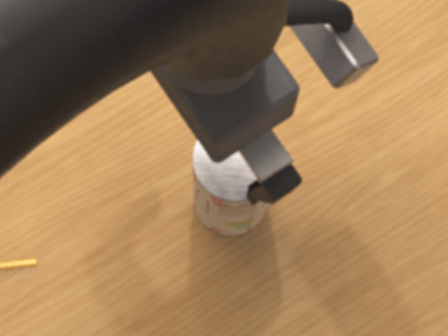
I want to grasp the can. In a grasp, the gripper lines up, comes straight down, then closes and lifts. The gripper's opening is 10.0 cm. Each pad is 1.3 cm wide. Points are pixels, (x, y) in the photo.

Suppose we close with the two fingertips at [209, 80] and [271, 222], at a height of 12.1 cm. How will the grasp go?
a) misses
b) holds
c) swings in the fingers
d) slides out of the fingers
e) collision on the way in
b
